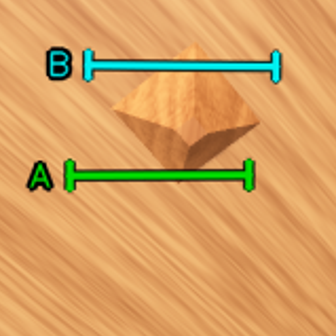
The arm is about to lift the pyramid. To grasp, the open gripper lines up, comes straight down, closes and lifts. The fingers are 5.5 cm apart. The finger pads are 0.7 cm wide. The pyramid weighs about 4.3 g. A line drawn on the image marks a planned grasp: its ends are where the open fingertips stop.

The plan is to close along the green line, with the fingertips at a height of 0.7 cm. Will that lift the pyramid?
No
